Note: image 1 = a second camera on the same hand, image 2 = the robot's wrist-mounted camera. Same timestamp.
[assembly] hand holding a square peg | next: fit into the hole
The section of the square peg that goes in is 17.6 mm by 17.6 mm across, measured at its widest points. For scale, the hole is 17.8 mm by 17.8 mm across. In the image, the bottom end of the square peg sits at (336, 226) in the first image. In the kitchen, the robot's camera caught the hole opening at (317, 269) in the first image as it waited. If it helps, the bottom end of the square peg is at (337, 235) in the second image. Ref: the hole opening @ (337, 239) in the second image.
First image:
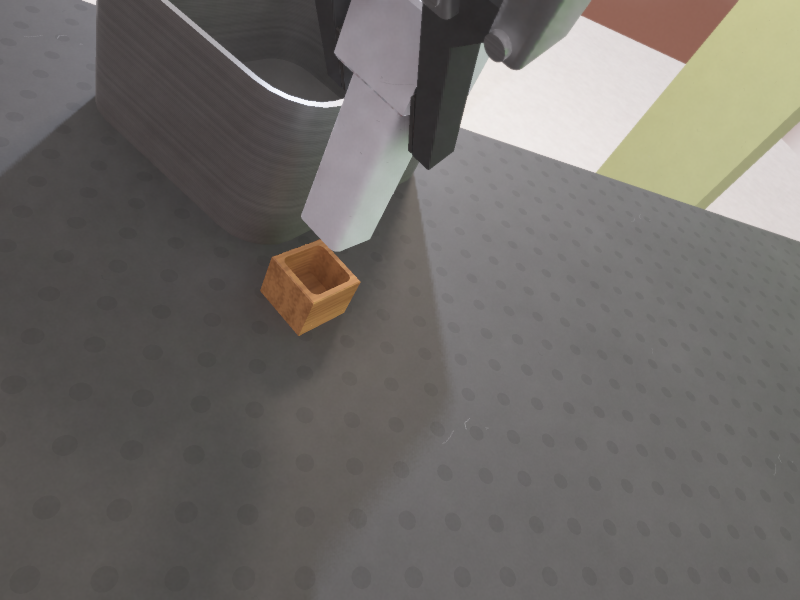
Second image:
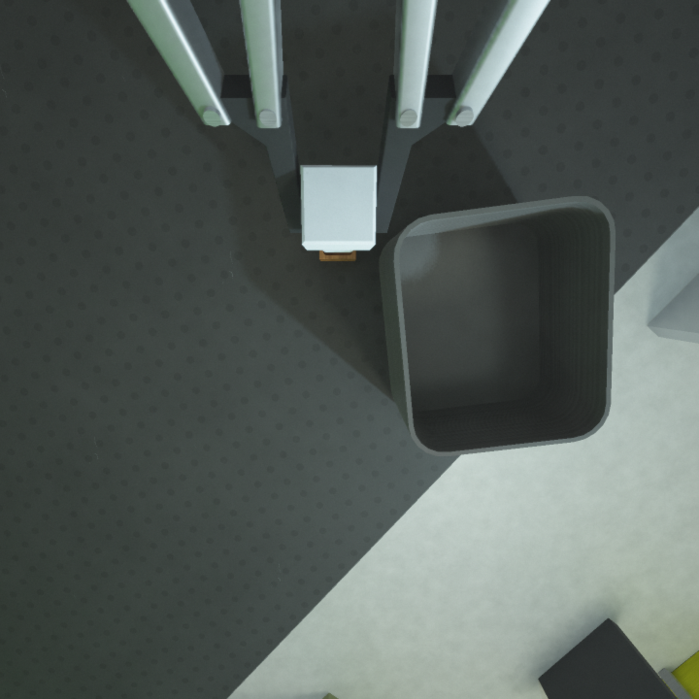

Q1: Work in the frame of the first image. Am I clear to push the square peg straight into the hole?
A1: Yes. It's lined up and straight, so guide it straight in.
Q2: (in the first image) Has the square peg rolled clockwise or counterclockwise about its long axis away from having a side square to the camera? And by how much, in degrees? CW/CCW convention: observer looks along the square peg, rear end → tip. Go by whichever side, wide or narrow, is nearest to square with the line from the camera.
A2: 33° clockwise
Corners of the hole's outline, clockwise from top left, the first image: (281, 258), (320, 243), (352, 278), (314, 296)
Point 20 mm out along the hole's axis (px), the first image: (336, 227)
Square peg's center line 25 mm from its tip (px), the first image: (364, 162)
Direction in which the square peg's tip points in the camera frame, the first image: [-0.38, 0.61, 0.69]
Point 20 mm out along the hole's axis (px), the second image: (337, 235)
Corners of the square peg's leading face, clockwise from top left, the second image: (321, 218), (354, 218), (354, 252), (321, 252)
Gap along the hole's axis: 20.2 mm
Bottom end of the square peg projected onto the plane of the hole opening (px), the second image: (337, 239)
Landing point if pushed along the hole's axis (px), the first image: (317, 268)
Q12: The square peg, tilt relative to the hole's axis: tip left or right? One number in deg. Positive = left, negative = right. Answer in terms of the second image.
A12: 0
